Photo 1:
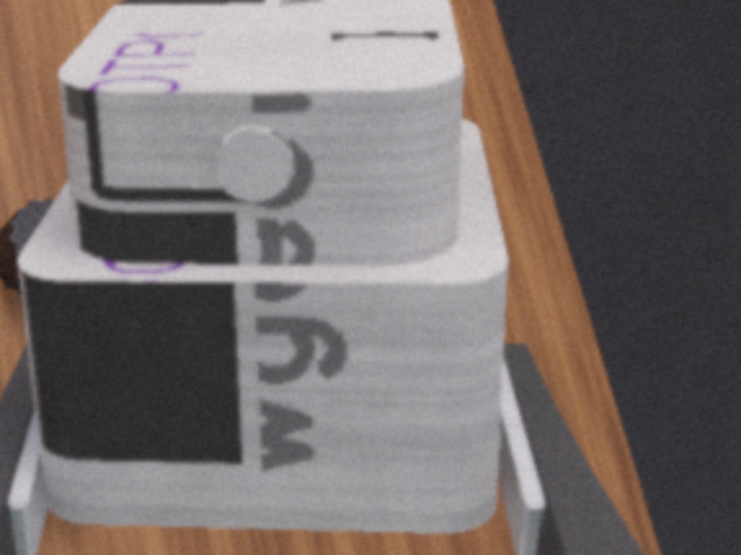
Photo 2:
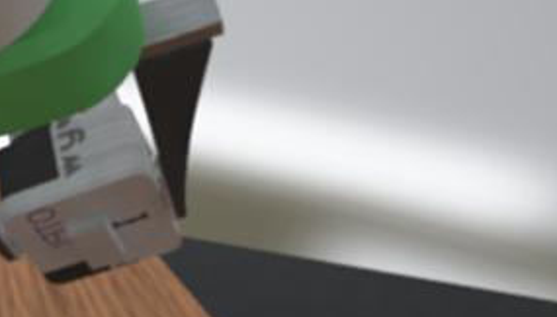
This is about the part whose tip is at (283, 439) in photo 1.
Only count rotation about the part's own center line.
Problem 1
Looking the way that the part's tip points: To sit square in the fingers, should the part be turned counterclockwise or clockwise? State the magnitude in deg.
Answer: counterclockwise, 4°
